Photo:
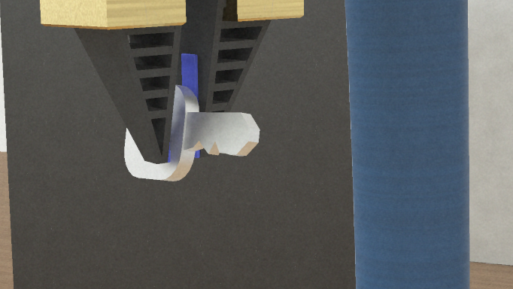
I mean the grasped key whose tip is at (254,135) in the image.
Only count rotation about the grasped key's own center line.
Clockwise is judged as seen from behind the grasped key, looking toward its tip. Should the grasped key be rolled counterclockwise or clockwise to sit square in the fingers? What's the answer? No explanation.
clockwise

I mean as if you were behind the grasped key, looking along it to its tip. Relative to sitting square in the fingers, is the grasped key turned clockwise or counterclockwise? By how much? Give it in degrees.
counterclockwise, 13.0°

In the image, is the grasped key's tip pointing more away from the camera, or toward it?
toward

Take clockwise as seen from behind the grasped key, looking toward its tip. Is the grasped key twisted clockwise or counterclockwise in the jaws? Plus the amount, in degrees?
counterclockwise, 13.0°

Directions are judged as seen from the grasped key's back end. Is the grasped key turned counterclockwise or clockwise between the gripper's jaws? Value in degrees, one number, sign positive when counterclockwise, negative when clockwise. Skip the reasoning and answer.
13.0
